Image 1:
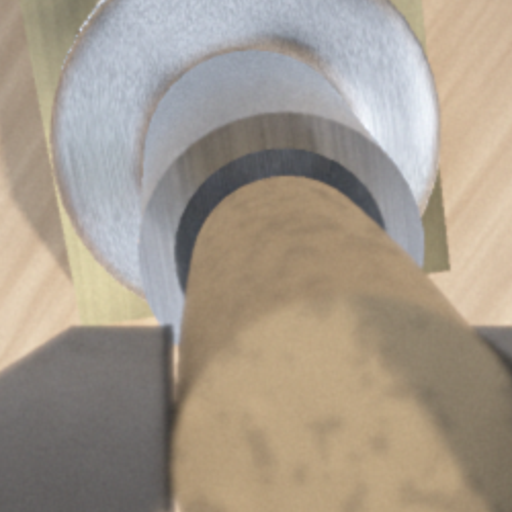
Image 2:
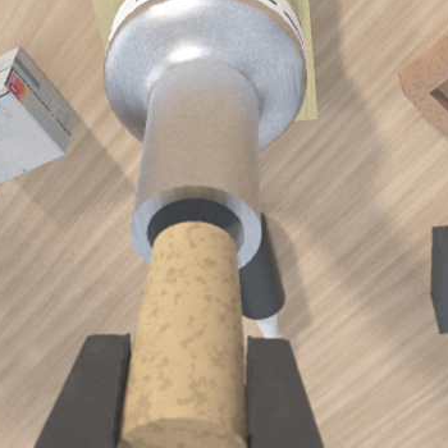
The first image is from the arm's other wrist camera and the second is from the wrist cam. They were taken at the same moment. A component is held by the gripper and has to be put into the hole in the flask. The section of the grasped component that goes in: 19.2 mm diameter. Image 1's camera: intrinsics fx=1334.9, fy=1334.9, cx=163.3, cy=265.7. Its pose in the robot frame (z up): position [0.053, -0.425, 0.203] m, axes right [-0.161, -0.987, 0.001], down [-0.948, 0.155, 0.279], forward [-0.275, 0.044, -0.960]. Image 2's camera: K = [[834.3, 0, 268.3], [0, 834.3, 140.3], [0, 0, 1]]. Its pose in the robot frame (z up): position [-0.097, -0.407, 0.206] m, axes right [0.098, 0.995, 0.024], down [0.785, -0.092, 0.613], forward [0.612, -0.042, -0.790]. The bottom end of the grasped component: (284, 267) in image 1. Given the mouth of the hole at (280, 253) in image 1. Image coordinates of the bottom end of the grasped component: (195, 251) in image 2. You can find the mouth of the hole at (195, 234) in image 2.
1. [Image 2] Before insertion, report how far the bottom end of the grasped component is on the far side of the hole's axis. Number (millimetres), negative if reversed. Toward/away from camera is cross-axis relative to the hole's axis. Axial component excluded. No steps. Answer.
0.0
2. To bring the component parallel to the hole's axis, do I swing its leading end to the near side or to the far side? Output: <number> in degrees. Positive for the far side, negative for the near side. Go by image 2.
1
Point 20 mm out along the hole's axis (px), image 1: (302, 323)
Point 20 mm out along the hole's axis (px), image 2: (190, 312)
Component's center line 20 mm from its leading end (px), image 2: (189, 334)
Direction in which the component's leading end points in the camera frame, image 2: [-0.02, -0.63, 0.78]
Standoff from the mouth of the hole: 4.7 mm
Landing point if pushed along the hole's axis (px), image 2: (196, 234)
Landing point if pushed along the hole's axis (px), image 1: (280, 253)
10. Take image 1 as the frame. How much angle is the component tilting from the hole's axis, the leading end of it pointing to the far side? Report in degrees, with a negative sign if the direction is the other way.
1
